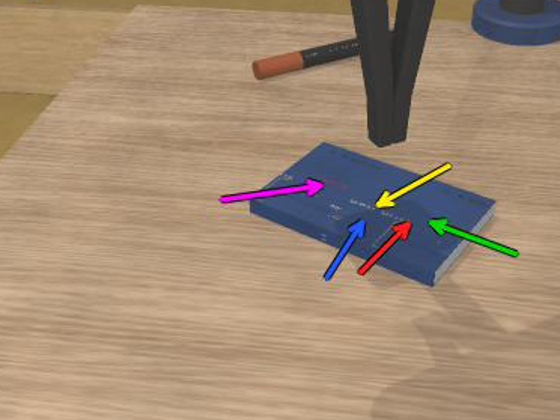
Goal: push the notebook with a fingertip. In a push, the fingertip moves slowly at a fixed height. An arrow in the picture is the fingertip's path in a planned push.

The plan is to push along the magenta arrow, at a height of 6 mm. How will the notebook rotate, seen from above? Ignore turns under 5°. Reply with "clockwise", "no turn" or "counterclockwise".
clockwise
